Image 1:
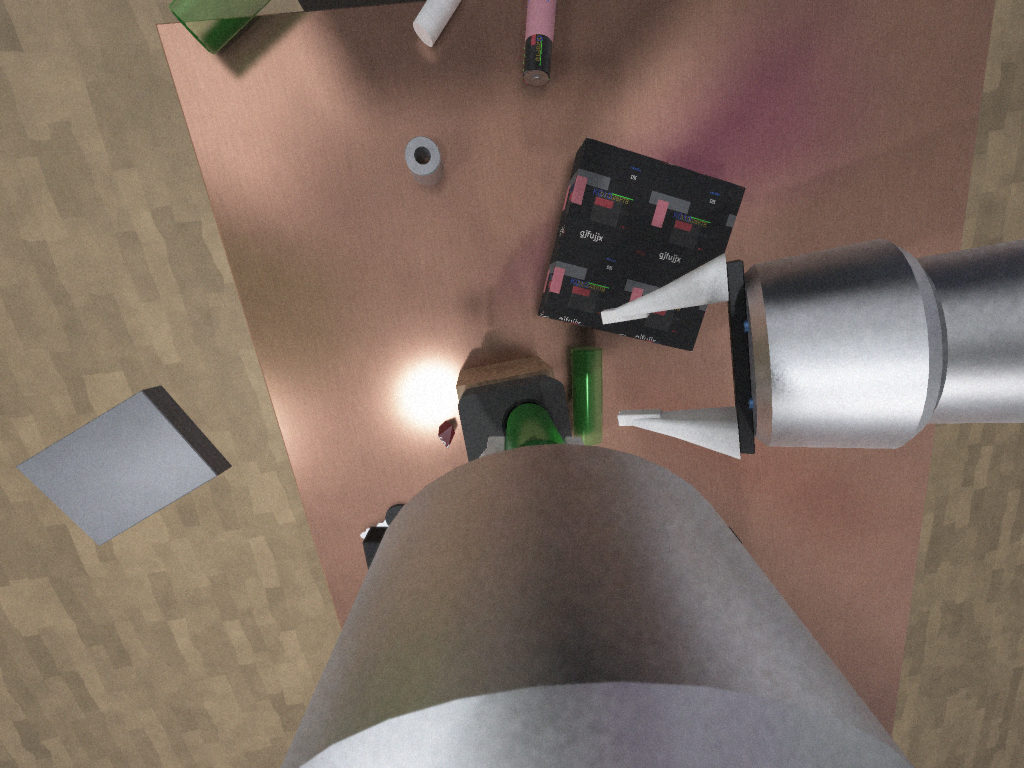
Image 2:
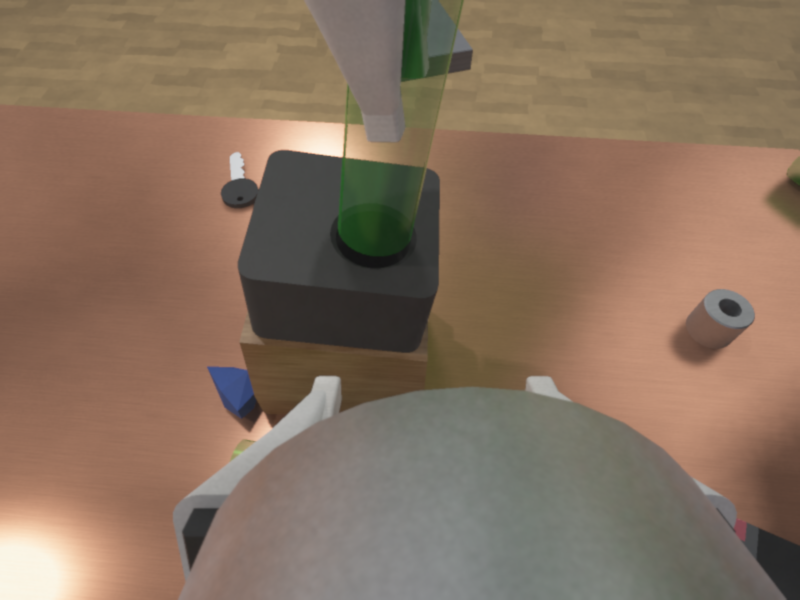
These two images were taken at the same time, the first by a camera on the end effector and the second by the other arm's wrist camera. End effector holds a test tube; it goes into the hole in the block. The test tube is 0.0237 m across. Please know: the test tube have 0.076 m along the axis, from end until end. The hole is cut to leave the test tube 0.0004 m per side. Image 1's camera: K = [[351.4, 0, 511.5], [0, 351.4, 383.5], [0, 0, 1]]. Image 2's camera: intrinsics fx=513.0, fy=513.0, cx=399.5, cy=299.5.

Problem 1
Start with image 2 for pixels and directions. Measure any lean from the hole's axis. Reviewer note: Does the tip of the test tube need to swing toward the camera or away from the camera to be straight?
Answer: The tip needs to swing 4° away from the camera.
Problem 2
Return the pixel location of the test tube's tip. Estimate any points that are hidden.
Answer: x=374, y=230
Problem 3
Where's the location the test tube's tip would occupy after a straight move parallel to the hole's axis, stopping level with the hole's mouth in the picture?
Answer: x=374, y=235
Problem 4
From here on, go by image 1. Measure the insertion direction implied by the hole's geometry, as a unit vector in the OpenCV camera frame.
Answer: [-0.08, -0.10, 0.99]
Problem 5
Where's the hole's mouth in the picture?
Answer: x=528, y=424
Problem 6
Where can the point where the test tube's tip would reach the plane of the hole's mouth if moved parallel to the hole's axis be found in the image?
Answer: x=528, y=424
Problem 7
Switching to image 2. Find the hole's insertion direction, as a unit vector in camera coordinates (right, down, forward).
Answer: [-0.12, 0.55, 0.83]
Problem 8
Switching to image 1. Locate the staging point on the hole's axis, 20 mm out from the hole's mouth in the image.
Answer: x=533, y=433
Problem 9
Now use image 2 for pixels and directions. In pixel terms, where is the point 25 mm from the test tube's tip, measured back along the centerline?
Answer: x=383, y=167
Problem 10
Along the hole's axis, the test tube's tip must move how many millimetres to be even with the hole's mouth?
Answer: 2.4 mm
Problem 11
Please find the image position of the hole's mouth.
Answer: x=373, y=235
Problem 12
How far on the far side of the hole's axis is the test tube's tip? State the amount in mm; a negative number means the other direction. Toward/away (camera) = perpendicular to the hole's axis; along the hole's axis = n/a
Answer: -0.3
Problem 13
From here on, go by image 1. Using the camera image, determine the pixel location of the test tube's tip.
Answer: x=529, y=425
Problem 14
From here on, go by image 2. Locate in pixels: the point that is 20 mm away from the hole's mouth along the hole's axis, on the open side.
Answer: x=379, y=190
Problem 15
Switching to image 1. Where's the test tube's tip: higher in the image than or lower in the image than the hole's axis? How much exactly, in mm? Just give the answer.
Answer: 0.2 mm higher
